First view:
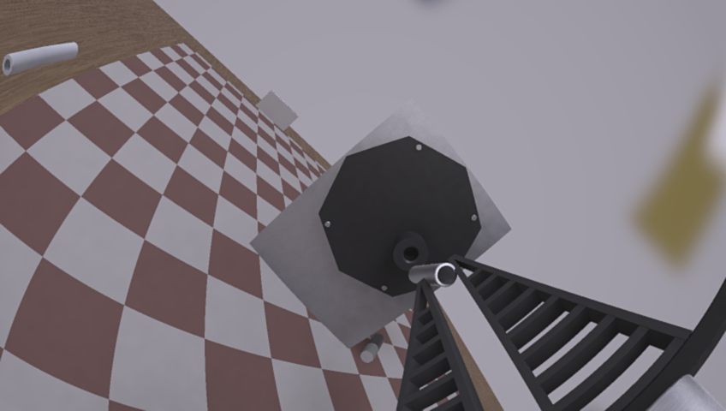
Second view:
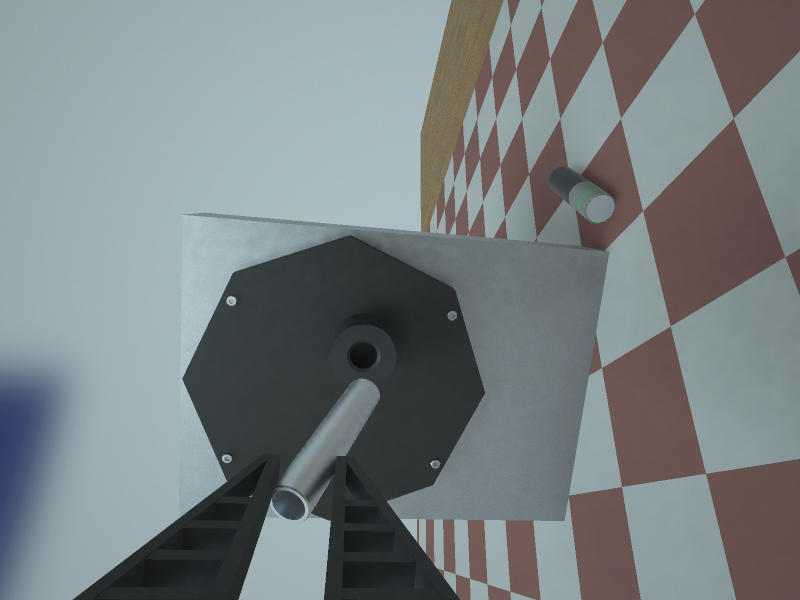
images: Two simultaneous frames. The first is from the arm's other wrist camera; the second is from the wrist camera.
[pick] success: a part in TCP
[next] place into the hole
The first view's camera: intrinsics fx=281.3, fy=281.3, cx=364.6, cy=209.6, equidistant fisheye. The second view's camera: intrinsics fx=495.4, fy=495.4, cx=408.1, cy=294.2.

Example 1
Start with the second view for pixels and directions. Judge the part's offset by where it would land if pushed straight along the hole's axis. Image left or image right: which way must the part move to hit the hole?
Image right
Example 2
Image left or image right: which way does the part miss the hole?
Image left
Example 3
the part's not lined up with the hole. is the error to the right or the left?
to the left
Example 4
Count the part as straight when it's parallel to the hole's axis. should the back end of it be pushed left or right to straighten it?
right
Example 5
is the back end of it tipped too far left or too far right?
left
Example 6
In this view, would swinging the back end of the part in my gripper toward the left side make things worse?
Yes
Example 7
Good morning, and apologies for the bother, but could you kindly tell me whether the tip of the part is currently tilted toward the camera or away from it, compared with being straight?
Toward
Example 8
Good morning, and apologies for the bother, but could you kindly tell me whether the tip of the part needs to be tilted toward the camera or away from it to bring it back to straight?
Away
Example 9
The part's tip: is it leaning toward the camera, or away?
toward
